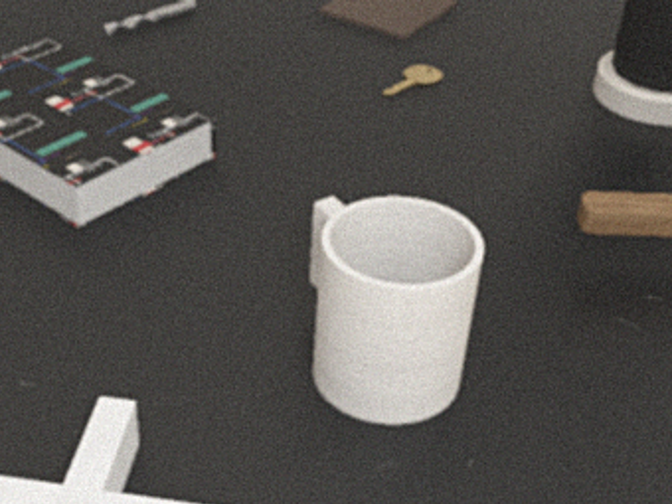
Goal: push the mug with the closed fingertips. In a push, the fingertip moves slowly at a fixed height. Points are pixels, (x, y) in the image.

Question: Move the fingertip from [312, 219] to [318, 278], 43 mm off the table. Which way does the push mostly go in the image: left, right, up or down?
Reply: down

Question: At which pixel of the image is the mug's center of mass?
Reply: [385, 313]

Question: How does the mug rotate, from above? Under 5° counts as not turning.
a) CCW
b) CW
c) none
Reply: a
